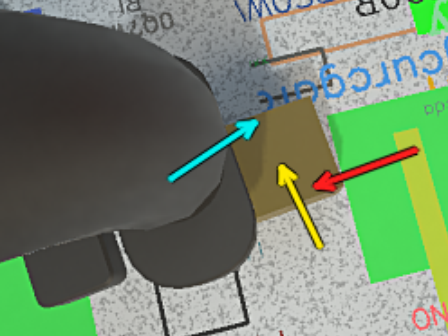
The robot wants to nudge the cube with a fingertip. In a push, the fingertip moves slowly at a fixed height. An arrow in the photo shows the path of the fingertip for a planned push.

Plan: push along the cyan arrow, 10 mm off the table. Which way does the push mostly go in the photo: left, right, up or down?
right

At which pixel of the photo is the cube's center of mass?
[281, 162]

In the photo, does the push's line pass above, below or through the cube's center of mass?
Above it

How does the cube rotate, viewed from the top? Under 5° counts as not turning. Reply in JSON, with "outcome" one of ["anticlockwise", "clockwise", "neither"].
{"outcome": "clockwise"}
